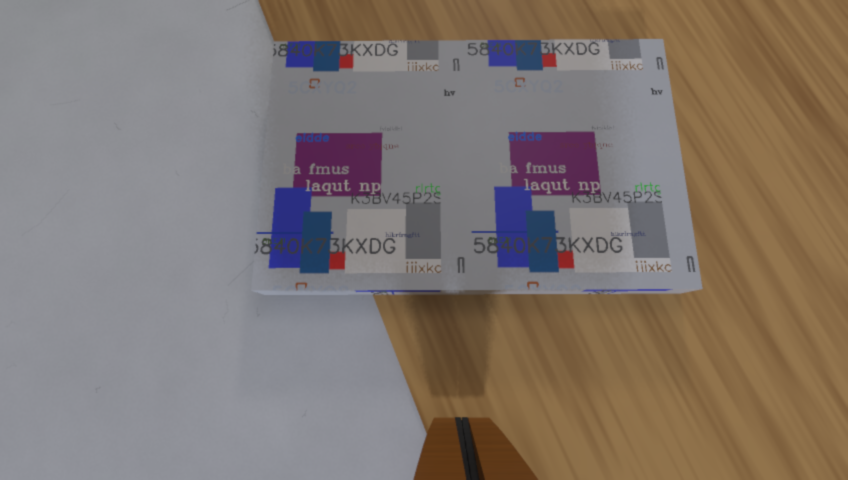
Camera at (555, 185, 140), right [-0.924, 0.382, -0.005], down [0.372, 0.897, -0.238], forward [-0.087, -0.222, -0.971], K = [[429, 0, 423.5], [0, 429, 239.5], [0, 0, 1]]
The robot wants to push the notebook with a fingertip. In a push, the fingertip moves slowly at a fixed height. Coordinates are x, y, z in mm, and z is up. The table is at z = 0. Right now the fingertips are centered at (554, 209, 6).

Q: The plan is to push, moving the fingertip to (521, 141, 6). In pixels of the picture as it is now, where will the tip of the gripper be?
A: (469, 180)

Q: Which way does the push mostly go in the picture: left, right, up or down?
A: up

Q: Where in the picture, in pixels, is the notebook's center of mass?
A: (470, 163)

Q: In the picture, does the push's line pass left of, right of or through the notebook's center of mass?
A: Through it

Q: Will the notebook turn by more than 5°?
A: No.
